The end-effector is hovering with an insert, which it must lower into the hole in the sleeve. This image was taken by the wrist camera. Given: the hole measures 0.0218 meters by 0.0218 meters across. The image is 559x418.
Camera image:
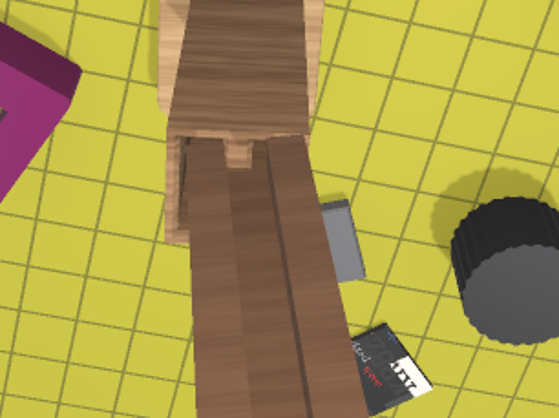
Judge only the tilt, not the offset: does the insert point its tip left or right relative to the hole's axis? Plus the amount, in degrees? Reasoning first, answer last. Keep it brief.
Tip at [246, 183]
30 mm back along its center line: [263, 318]
If it were straight, that would be at [239, 319]
The difference has a component of 24.2 px right
At about 6.87 px/mm, that's 24.2 / 6.87 = 3.5 mm
Its rear end leans asin(3.5 / 30) = 7° that way, so its tip points left
Answer: 7 degrees left

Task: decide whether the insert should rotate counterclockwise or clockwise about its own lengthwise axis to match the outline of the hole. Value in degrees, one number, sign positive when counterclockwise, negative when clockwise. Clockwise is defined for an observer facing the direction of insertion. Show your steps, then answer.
Across its tip, its midline runs from [194, 188] to [297, 178]
Matched to the hole, that would run from [194, 185] to [297, 182]
So it's rolled about 5° counterclockwise
Answer: -5

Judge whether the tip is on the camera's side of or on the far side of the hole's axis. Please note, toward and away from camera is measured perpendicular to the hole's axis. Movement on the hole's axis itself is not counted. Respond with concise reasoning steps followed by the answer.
Tip at [246, 183], hole at [235, 190]
Gap along the axis ≈ 12.3 mm
Pushed straight in, it lands at [248, 140]
Its miss has a component of 50.1 px towards the camera
Scale that way ≈ 4.37 px/mm
Offset = 50.1 / 4.37 = 11.5 mm
Answer: camera's side
